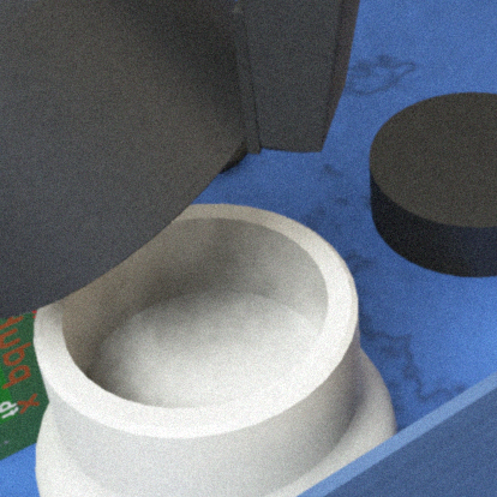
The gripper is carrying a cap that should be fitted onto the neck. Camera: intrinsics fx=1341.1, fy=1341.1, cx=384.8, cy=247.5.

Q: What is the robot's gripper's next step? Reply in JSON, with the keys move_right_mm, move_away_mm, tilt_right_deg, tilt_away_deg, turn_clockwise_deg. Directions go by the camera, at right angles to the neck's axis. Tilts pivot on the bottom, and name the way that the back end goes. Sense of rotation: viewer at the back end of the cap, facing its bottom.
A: {"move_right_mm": 8.5, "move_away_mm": 0.4, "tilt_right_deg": 29, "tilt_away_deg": -15, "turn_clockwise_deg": 0}
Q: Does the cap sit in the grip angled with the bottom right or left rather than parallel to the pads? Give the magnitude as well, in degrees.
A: right, 32°
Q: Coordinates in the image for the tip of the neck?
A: [196, 306]
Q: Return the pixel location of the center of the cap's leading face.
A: [113, 169]
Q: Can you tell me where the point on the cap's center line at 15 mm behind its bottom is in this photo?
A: [45, 93]
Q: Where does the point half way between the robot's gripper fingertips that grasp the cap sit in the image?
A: [52, 96]
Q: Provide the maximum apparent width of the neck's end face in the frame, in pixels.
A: 314 px
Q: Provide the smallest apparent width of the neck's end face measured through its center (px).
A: 219 px
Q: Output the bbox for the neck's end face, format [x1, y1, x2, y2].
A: [40, 203, 350, 427]
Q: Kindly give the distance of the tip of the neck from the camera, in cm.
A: 22.2 cm
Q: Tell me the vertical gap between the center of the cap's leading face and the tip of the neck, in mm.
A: 31 mm
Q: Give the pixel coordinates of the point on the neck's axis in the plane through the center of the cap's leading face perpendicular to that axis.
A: [171, 157]
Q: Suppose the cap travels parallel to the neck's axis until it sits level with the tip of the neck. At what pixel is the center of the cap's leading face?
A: [144, 317]
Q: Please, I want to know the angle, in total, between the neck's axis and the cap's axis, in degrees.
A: 32°
